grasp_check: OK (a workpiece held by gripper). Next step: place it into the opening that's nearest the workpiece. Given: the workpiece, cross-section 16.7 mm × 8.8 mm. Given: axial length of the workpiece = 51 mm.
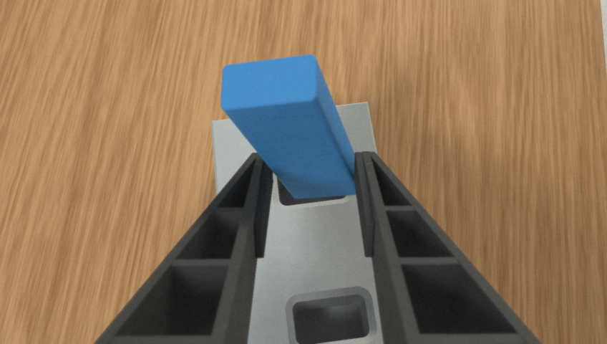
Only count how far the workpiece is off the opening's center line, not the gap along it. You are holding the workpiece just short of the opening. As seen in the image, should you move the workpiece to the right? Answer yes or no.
No
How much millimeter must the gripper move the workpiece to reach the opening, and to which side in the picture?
3.6 mm to the left
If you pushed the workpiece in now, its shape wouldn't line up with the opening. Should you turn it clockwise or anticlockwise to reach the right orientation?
Turn it anticlockwise.
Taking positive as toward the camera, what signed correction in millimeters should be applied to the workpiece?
-4.2 mm
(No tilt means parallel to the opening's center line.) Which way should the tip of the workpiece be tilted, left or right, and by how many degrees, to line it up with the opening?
Left, 11.8 degrees
